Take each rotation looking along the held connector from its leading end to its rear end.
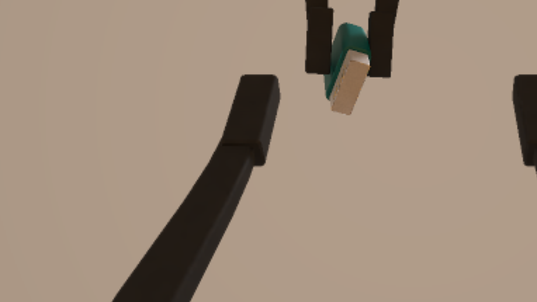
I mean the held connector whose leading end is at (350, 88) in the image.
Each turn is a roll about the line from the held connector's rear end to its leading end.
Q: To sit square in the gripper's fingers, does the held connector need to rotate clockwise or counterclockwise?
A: counterclockwise
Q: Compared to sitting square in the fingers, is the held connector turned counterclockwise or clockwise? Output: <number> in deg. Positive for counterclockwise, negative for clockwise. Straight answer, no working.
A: -14
